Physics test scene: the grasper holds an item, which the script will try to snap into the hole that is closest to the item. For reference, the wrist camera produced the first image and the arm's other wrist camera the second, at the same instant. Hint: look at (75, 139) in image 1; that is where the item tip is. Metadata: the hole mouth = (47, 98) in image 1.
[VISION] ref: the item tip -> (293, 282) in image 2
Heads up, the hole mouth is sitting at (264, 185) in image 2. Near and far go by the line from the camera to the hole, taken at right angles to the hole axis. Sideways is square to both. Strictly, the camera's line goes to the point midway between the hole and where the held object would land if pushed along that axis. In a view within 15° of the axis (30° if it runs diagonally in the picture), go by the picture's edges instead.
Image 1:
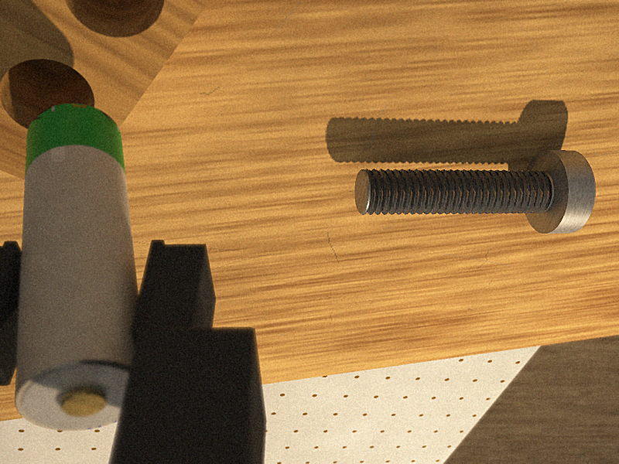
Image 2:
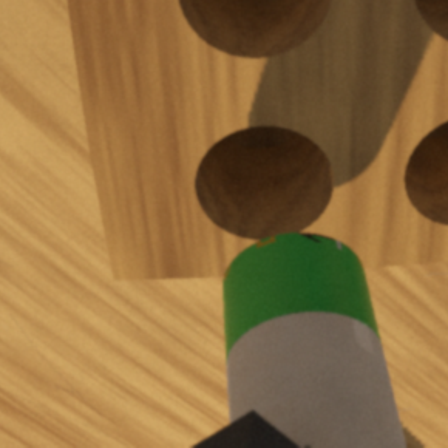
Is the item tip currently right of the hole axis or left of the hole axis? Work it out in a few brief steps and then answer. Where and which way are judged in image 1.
Tip at (75, 139), hole at (47, 98)
Gap along the axis ≈ 16.1 mm
Pushed straight in, it lands at (79, 101)
Its miss has a component of 32.1 px right
Scale that way ≈ 4.32 px/mm
Offset = 32.1 / 4.32 = 7.4 mm
Answer: right
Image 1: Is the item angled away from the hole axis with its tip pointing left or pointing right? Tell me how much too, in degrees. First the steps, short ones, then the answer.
Tip at (75, 139)
50 mm back along its center line: (80, 305)
If it were straight, that would be at (55, 303)
The difference has a component of 25.2 px right
At about 5.75 px/mm, that's 25.2 / 5.75 = 4.4 mm
Its tail end leans asin(4.4 / 50) = 5° that way, so its tip points left
Answer: left, 5°
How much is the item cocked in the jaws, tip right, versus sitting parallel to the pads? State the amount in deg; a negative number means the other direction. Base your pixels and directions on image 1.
-15
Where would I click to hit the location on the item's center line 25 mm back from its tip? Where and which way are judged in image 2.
(313, 421)
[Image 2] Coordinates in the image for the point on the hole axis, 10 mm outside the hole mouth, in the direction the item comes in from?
(267, 223)
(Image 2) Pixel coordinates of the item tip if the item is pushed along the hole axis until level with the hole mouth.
(287, 218)
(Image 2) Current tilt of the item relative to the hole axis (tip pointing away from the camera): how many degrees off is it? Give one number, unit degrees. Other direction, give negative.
-5
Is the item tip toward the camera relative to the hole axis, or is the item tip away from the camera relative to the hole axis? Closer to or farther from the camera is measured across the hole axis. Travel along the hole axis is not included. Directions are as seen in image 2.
away
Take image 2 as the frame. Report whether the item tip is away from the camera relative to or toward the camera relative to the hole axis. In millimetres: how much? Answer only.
away, 6.8 mm
